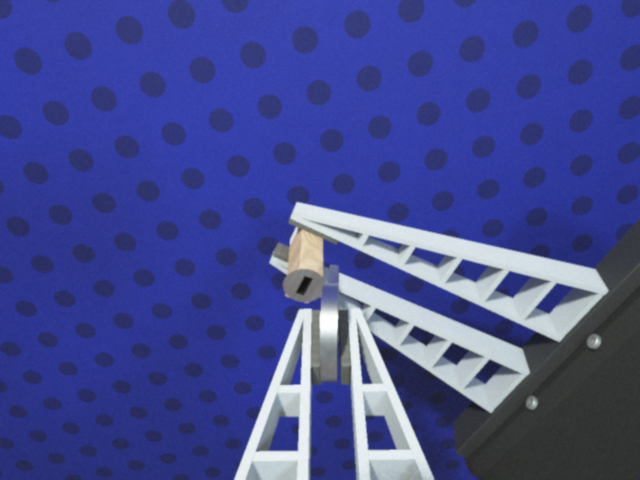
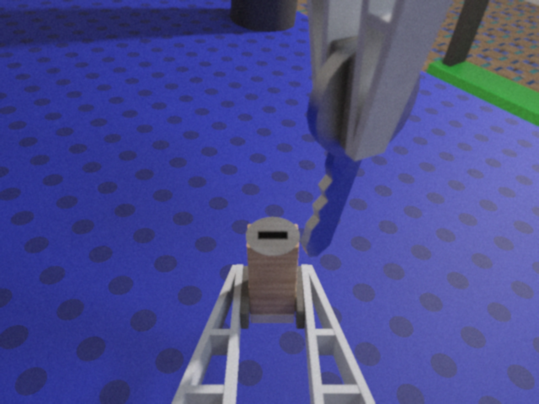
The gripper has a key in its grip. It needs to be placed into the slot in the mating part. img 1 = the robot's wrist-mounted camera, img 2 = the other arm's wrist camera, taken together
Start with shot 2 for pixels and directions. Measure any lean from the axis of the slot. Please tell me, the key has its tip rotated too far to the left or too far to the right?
Too far to the left.
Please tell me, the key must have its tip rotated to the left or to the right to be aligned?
To the right.
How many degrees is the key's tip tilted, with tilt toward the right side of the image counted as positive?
-12.2°
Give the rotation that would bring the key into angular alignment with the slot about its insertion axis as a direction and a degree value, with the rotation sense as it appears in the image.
clockwise 24.5 deg
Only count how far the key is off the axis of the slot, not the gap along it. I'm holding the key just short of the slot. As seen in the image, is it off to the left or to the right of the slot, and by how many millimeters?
To the right, 9 mm
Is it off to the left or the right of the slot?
right
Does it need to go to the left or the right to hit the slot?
left
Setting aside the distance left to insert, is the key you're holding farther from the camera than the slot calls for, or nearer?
Nearer
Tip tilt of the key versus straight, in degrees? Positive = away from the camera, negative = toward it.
-10.1°
